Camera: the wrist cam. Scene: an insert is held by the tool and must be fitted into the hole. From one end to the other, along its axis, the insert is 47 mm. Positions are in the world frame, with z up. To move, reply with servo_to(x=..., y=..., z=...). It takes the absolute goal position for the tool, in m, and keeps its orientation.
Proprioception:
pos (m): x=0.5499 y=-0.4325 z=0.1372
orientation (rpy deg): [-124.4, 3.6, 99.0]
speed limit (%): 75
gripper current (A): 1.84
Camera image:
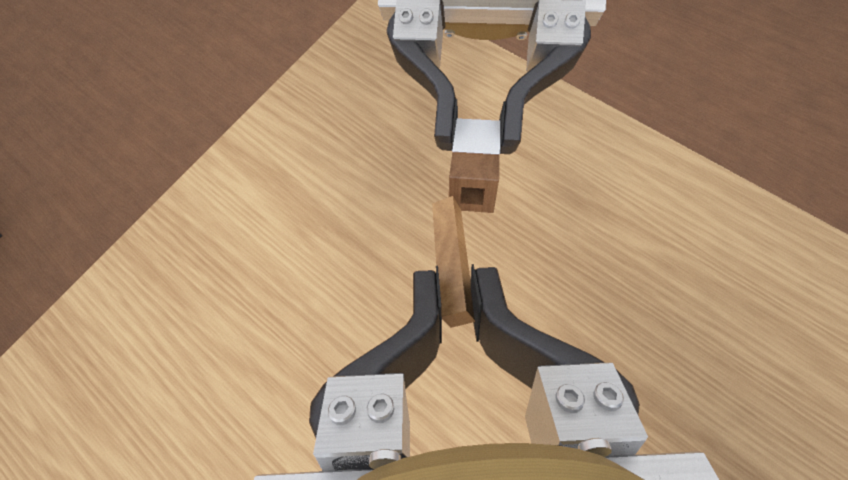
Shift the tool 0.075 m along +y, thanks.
servo_to(x=0.5499, y=-0.3575, z=0.1372)
